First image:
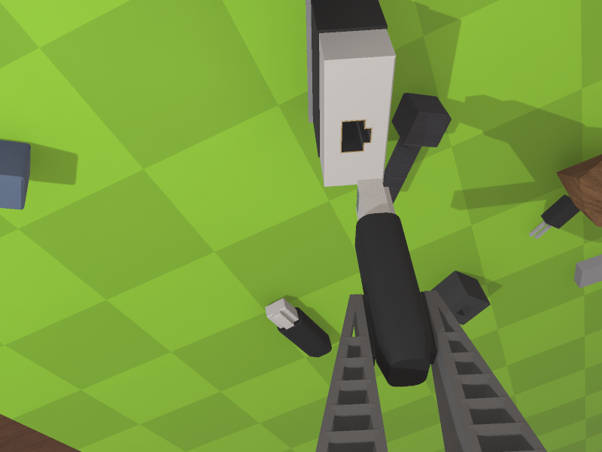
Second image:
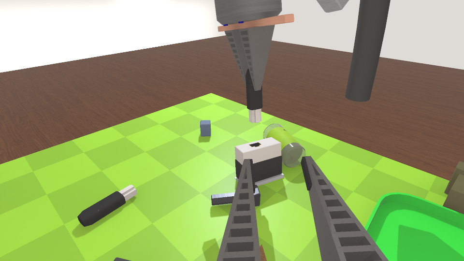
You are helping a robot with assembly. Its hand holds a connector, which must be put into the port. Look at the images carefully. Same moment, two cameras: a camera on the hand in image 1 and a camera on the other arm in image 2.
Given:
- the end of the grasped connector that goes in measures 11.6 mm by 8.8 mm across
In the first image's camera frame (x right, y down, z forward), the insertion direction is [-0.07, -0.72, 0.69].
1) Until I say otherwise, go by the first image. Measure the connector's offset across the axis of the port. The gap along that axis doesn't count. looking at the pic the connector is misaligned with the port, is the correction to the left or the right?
to the left
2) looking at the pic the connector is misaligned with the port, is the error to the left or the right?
to the right
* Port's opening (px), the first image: (352, 136)
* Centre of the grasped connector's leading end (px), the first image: (368, 193)
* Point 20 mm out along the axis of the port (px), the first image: (362, 178)
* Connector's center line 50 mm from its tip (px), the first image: (402, 347)
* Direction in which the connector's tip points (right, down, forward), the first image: [-0.07, -0.72, 0.69]
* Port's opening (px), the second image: (255, 144)
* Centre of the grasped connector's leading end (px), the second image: (255, 121)
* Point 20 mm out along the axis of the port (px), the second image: (254, 128)
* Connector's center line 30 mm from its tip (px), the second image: (254, 94)
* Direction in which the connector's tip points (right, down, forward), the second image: [0.06, 0.93, 0.35]
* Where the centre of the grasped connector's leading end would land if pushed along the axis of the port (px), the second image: (256, 144)
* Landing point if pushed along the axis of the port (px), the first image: (354, 134)
